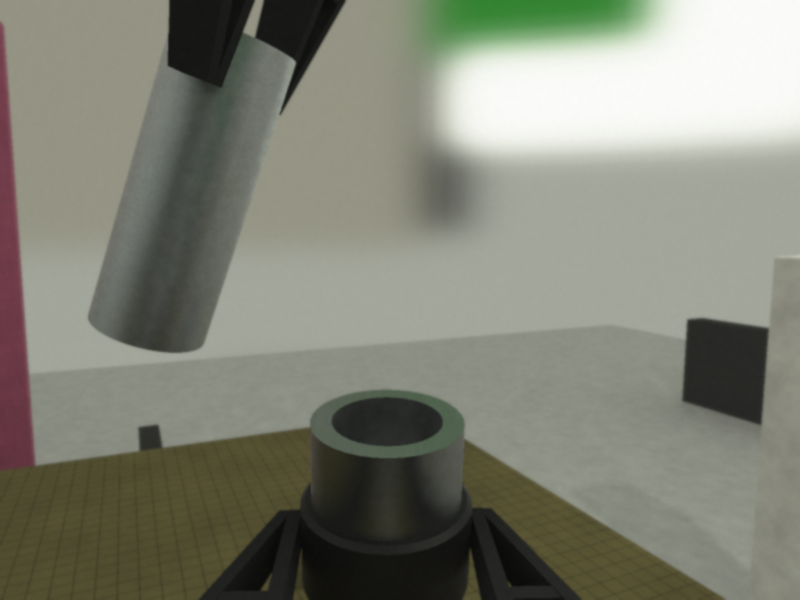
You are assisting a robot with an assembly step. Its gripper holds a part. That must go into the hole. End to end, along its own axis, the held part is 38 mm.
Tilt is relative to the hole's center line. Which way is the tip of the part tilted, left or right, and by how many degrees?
Left, 20 degrees
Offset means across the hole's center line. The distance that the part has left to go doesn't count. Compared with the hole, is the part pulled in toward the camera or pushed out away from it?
Pushed out
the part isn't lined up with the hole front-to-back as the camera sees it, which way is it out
back, away from the camera
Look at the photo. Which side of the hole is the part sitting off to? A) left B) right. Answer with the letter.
A
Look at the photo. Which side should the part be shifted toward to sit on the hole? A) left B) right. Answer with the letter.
B
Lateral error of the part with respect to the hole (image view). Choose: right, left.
Left
